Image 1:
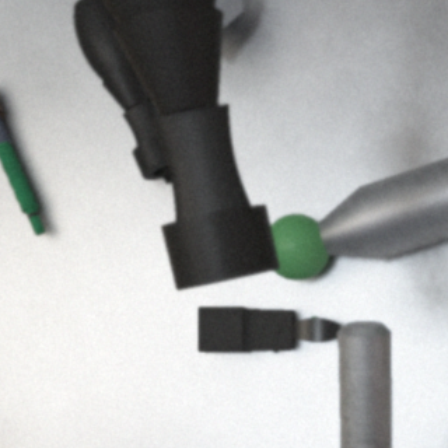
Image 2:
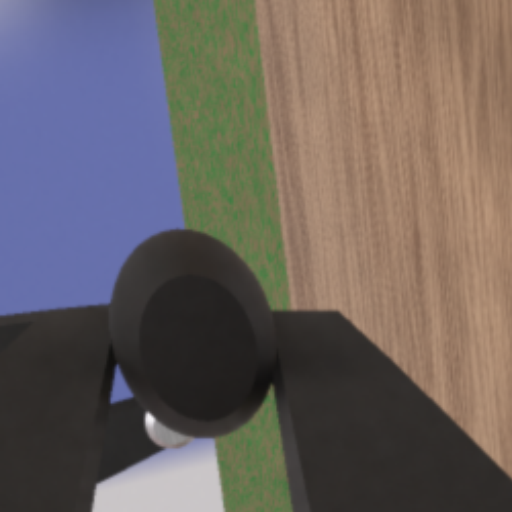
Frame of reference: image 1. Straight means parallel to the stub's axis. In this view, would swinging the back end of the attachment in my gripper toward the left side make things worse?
Yes

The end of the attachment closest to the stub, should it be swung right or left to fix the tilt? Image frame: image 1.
It should be swung left.

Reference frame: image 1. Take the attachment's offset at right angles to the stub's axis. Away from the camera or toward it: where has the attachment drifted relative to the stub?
Away from it

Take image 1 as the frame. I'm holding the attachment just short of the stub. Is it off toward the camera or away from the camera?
It's off away from the camera.

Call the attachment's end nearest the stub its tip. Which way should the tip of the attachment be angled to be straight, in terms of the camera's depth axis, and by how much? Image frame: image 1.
Away from the camera, 6°

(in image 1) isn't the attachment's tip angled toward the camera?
yes

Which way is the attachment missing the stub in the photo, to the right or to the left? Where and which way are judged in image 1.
It's missing it to the left.

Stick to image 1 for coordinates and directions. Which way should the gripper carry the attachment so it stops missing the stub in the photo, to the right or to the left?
It should carry it to the right.
